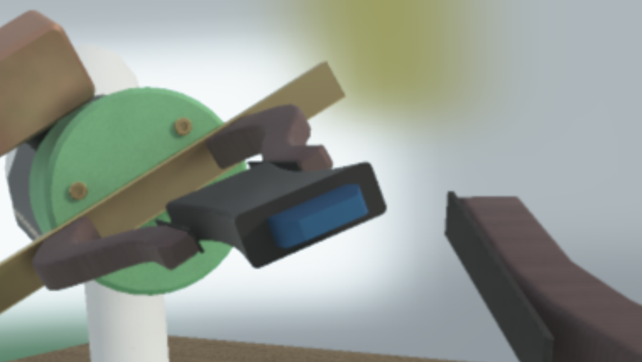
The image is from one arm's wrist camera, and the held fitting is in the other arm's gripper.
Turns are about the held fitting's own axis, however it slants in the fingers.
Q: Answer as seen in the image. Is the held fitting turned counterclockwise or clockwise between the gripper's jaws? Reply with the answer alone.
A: Clockwise

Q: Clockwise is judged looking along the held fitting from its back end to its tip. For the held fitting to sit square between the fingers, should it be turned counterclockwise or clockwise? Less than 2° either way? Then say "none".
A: Clockwise

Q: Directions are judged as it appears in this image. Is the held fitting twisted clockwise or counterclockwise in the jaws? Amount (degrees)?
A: 10° clockwise

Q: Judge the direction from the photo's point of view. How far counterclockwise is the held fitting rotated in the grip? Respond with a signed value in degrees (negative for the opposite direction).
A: -10
